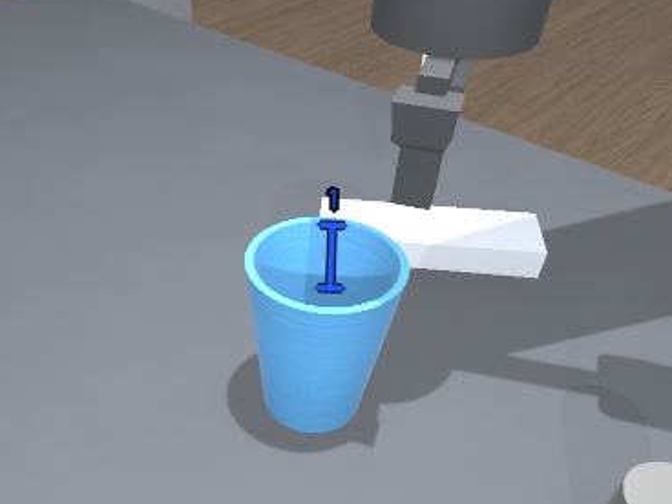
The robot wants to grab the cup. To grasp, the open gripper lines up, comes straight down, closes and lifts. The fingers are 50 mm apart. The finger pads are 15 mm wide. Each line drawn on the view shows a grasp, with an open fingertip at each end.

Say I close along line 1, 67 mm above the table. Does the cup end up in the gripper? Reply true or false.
true
